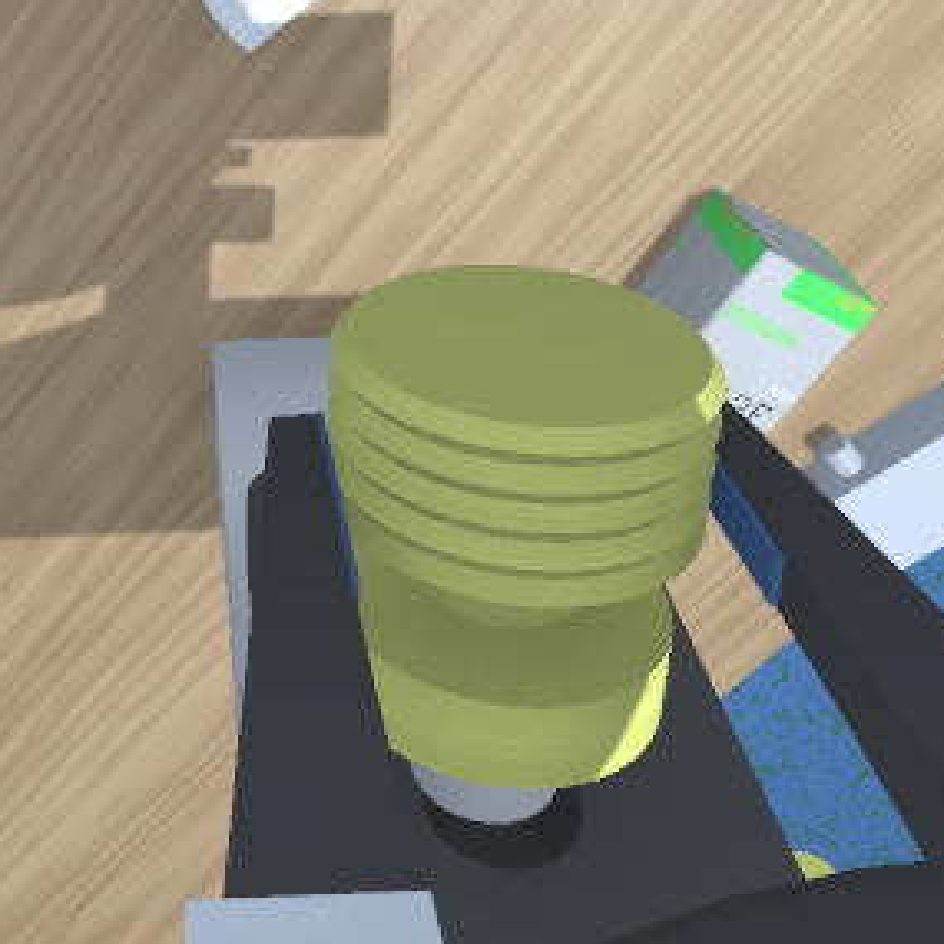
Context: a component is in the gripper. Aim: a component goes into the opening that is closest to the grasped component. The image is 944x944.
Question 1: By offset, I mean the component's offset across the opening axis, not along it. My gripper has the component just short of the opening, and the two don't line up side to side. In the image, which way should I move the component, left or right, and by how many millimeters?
Right, 2.5 mm

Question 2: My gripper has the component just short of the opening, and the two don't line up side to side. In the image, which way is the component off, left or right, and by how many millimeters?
Left, 2.5 mm

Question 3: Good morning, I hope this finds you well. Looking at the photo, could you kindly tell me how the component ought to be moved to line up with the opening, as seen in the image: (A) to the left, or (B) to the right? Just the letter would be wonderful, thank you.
B

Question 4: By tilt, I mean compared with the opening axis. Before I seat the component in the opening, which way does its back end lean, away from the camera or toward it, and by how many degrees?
Away from the camera, by 6 degrees.

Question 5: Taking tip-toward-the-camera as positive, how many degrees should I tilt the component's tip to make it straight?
-6 degrees

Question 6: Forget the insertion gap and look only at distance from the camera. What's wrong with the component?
Too far from the camera.

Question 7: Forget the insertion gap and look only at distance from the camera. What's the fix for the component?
Move it toward the camera.
